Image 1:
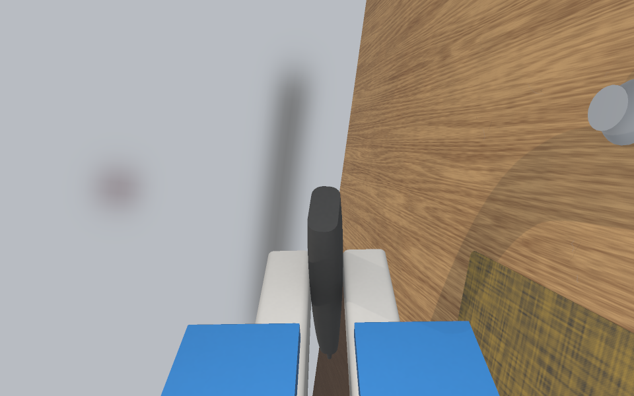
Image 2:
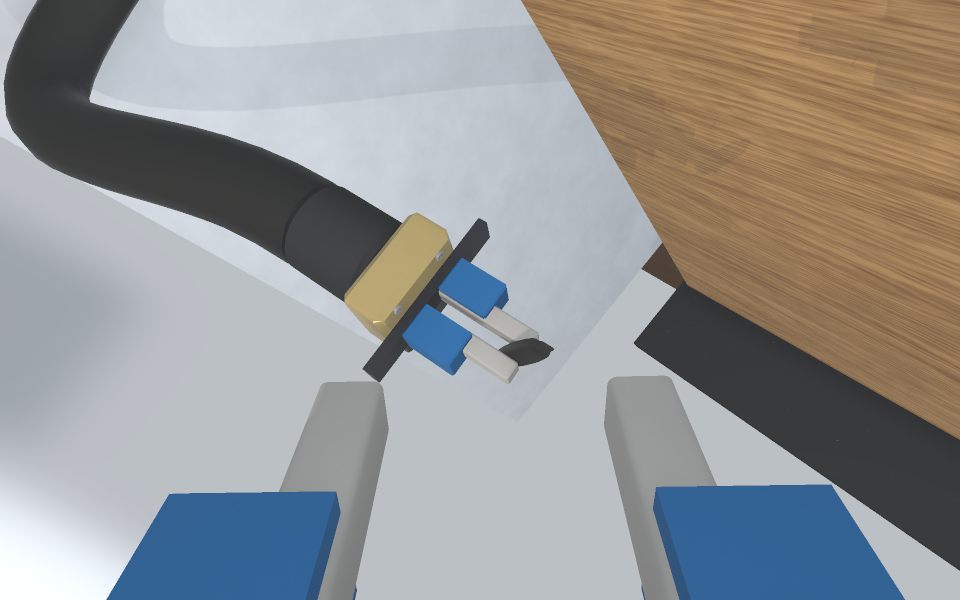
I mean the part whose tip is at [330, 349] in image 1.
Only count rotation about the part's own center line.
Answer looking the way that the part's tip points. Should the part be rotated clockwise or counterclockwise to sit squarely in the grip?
counterclockwise
